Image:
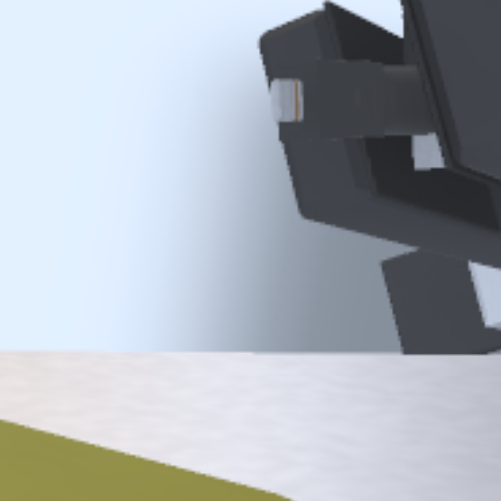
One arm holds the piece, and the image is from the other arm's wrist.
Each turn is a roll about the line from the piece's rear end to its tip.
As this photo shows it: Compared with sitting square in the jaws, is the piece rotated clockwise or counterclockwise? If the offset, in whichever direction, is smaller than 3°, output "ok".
Clockwise
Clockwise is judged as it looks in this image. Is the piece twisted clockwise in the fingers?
Yes
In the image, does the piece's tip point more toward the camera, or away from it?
Toward
